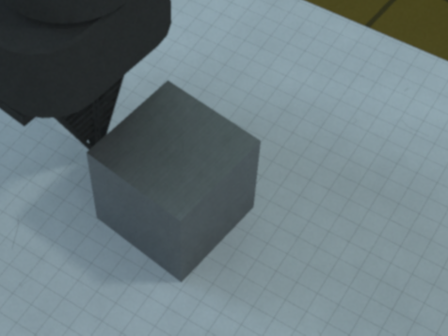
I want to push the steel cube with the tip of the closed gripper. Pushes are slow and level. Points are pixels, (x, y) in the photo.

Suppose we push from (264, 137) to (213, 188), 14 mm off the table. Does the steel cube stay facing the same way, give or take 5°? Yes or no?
No
